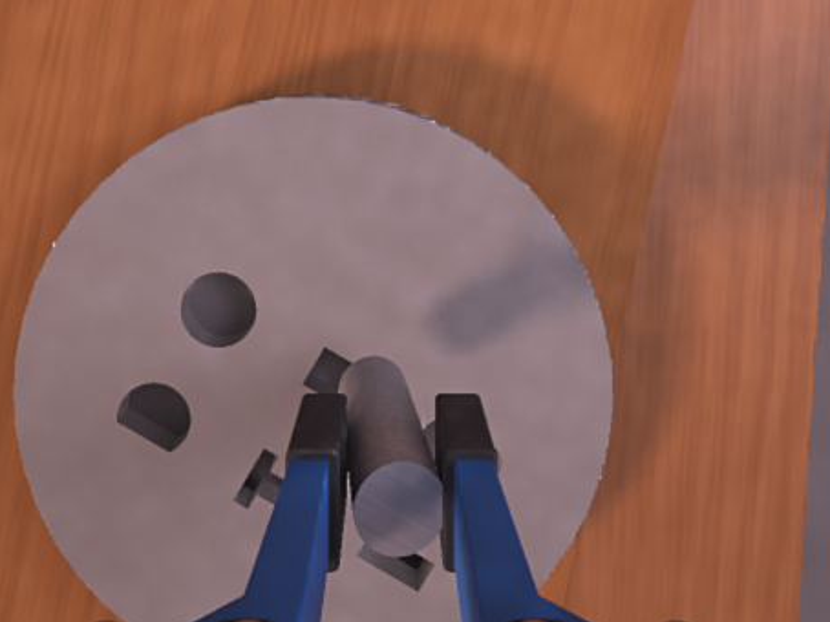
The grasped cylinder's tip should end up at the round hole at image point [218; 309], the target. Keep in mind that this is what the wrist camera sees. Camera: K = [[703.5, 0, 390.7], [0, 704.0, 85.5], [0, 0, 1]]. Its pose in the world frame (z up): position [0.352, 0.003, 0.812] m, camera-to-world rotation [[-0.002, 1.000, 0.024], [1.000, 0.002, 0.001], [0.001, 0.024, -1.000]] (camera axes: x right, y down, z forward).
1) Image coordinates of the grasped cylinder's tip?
(372, 390)

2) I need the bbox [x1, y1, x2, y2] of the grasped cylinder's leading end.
[338, 356, 406, 424]

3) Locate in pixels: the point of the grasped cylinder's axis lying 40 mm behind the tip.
(396, 492)

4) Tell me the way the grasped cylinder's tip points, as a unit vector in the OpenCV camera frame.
[-0.13, 0.00, 0.99]

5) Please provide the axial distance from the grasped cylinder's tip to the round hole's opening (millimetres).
13.8 mm

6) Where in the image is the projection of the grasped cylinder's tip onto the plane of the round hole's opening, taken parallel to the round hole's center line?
(374, 364)

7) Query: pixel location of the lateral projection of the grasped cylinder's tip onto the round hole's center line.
(203, 330)

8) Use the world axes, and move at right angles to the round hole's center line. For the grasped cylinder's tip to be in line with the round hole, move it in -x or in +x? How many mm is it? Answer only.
-x, 13.3 mm

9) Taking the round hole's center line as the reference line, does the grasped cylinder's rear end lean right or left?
right

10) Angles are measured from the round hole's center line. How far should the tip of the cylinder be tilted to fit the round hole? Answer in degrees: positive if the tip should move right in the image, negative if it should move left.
+6°

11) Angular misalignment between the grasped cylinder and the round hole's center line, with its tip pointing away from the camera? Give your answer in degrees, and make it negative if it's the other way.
4

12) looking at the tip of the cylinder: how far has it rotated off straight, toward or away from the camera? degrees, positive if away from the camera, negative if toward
+4°

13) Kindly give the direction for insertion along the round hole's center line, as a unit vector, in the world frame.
[0.00, 0.00, -1.00]

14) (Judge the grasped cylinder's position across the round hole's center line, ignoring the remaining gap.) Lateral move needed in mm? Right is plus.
-40.1 mm

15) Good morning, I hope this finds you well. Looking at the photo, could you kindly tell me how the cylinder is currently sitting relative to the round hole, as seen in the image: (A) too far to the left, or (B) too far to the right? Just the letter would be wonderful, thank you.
B

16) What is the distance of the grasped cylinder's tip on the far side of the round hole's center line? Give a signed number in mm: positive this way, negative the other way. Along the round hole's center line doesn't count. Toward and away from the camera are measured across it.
0.0

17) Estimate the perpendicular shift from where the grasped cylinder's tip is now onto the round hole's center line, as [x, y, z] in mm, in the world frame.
[-13.3, -37.8, 0.0]

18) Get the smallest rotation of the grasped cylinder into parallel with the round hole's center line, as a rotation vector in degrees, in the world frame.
[7, 1, 0]

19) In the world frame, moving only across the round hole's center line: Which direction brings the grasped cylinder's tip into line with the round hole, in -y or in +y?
-y
